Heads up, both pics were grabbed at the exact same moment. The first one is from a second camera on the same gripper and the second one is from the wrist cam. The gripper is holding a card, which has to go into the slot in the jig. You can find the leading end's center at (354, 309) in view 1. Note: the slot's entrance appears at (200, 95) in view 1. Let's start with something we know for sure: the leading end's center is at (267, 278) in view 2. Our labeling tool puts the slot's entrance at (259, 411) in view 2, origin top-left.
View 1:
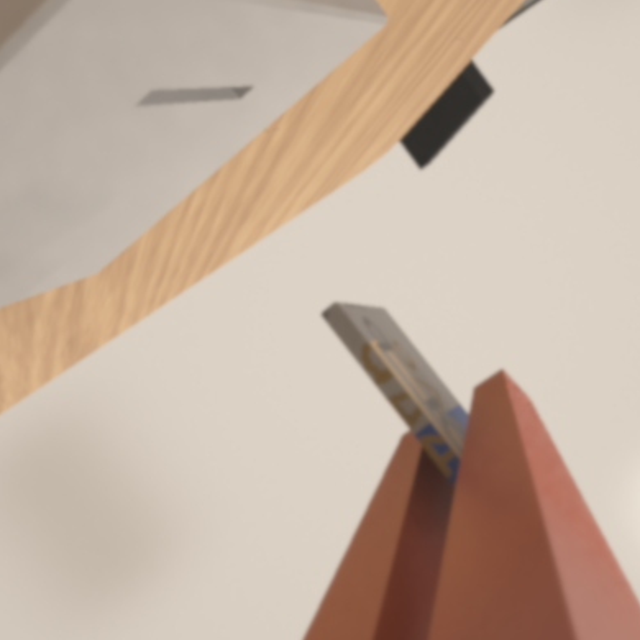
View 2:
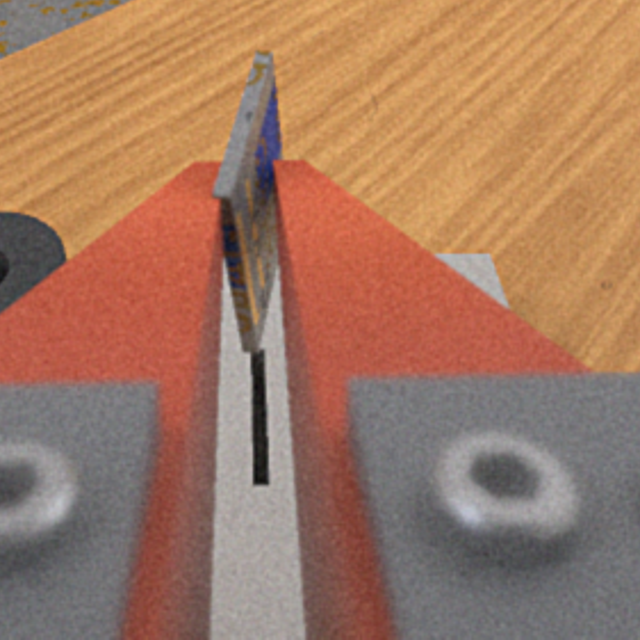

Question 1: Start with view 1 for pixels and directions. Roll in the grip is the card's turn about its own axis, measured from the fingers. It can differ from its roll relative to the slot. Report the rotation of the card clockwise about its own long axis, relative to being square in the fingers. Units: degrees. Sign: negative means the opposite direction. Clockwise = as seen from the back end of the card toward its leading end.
+13

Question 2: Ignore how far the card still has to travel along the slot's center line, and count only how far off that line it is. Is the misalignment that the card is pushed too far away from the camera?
Yes

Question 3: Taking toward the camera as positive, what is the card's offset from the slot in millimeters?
-3 mm

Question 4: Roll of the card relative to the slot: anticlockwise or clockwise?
clockwise

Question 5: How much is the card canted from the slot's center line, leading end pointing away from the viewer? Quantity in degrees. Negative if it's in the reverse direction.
+9

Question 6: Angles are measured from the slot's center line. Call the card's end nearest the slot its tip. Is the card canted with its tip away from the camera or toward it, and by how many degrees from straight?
Tip away from the camera, 9°
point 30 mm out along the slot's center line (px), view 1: (368, 320)
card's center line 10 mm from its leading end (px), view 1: (410, 380)
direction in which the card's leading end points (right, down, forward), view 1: [-0.62, -0.78, 0.11]
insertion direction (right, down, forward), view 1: [-0.59, -0.80, -0.05]
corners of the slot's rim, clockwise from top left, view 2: (250, 348), (265, 348), (269, 485), (252, 485)
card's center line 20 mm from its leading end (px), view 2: (254, 184)
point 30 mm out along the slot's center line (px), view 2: (257, 281)
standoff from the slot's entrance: 28 mm
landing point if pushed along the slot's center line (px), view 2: (267, 399)
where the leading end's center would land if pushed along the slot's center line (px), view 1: (201, 102)

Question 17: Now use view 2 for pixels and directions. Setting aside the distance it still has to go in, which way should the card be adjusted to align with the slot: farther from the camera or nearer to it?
Nearer

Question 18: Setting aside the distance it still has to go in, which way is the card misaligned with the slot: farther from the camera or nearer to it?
Farther

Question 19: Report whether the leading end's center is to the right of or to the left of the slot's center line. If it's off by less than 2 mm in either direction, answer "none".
none

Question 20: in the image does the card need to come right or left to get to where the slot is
left
